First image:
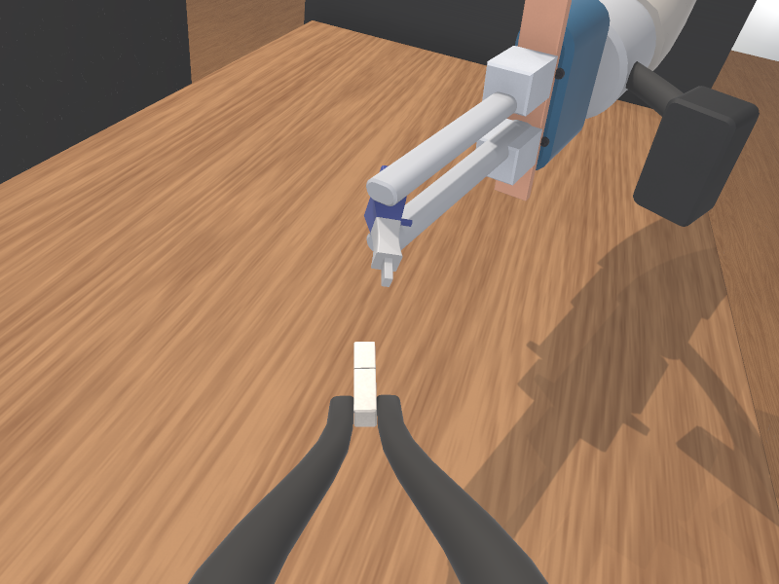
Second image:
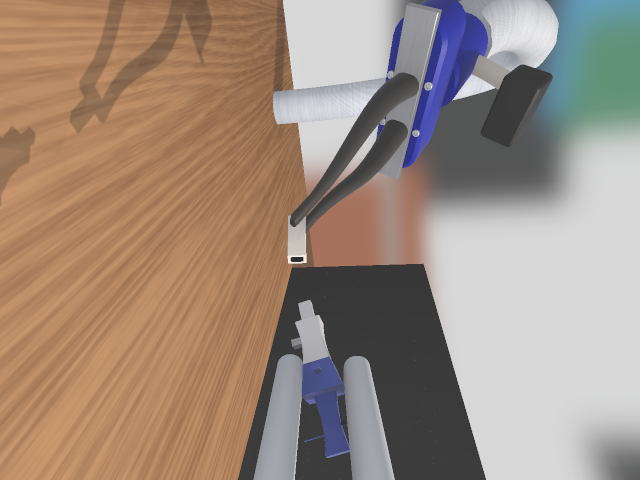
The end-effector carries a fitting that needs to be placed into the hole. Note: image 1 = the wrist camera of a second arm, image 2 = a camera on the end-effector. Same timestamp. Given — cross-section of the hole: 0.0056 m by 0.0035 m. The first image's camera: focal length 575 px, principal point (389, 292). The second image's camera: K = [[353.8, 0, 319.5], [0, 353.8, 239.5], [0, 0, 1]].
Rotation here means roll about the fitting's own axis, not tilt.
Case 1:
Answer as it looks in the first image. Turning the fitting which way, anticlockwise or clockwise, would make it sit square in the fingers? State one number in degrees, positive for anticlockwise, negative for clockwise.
13
